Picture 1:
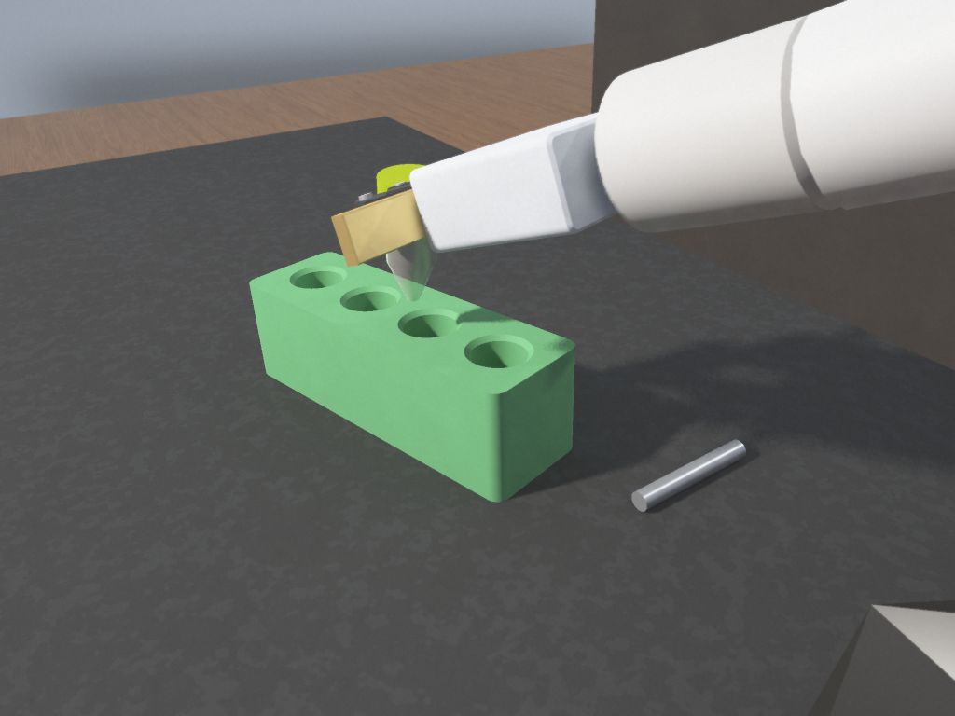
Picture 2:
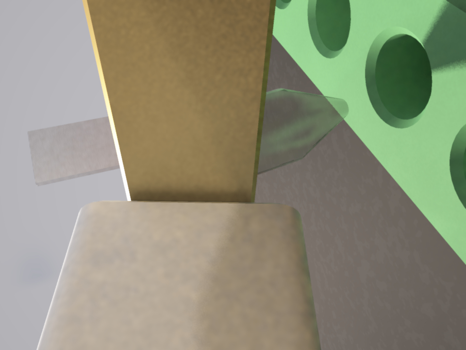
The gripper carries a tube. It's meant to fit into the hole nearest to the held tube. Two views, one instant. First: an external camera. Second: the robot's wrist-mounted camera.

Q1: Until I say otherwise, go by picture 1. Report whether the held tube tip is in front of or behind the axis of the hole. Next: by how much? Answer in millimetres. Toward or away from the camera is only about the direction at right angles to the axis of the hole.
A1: 3.9 mm in front
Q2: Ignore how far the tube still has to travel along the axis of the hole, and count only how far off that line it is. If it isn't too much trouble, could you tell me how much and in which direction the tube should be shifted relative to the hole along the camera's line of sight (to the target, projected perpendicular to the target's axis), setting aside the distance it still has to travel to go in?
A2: 3.9 mm away from the camera
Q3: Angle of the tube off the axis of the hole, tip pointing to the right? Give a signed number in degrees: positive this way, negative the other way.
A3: -2
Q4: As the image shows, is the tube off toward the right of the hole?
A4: No
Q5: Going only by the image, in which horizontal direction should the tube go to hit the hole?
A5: Rightward
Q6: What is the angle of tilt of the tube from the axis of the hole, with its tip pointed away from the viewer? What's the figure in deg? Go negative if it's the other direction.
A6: 5
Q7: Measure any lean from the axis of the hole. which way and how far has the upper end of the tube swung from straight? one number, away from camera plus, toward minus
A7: -5°
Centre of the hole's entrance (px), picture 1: (430,322)
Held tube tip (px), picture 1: (413,298)
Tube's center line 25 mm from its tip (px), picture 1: (411,240)
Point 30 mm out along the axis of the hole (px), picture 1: (425,253)
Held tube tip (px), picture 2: (343,107)
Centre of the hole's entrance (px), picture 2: (395,79)
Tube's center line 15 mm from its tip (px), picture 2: (294,122)
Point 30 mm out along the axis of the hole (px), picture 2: (291,99)
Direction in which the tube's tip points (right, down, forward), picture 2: [0.91, -0.31, 0.29]
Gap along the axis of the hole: 13.1 mm
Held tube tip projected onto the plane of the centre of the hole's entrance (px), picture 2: (384,98)
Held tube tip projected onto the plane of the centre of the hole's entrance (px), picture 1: (415,328)
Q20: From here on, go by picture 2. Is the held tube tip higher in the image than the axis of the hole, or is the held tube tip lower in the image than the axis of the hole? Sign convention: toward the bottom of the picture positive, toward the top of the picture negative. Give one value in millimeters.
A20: 4.6
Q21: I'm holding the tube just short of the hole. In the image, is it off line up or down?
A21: down
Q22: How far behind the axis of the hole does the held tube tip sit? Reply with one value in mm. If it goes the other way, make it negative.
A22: 5.6
